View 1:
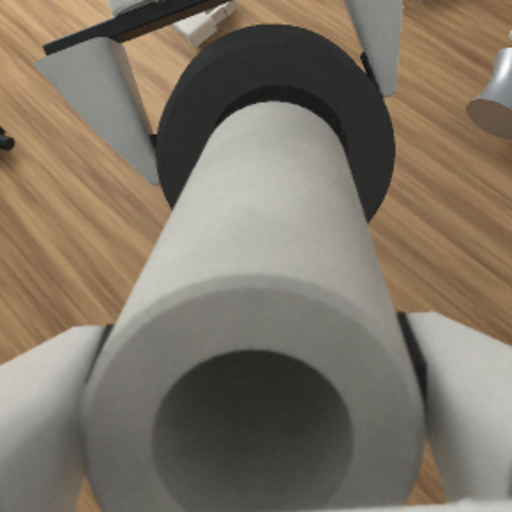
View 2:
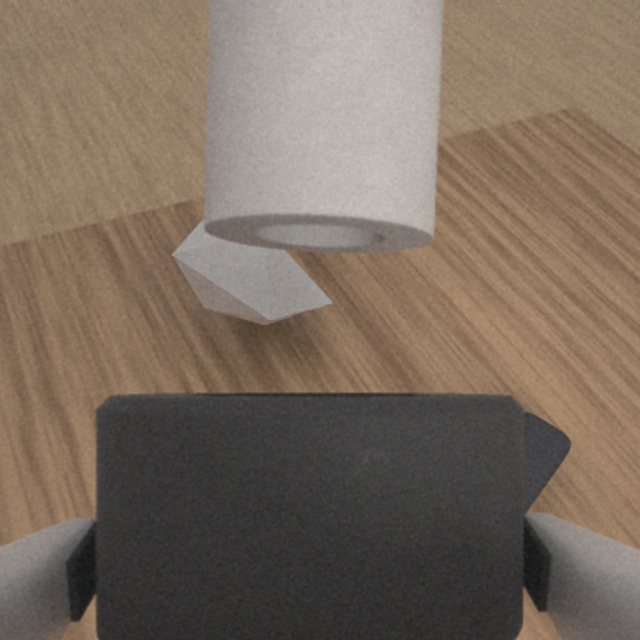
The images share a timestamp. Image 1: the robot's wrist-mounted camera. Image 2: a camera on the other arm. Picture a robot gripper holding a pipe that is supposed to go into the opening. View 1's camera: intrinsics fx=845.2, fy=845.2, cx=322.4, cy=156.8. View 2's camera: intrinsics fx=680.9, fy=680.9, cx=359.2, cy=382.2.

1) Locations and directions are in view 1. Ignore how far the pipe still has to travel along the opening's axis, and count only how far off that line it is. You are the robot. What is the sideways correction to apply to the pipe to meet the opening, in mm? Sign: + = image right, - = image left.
+2.1 mm
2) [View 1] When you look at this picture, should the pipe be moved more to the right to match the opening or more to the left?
right
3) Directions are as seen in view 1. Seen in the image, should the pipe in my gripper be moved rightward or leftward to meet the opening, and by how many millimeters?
Rightward, 2.1 mm
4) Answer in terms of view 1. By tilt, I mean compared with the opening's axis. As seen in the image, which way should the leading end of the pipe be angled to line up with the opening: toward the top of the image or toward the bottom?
top
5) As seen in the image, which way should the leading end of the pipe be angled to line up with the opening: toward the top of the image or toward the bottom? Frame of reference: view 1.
top
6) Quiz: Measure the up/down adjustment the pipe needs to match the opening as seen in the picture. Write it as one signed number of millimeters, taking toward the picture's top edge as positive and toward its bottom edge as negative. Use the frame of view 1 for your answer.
-1.3 mm
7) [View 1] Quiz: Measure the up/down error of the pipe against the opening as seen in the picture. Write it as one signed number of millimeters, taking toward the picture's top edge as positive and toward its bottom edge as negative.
+1.3 mm
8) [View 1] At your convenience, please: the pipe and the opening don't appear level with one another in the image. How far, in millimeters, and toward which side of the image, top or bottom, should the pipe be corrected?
Toward the bottom, 1.3 mm
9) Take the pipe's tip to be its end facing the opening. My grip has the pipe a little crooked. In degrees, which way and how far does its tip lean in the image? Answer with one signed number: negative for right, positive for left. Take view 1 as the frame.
-3°
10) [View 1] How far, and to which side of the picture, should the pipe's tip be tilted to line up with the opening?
3° to the left
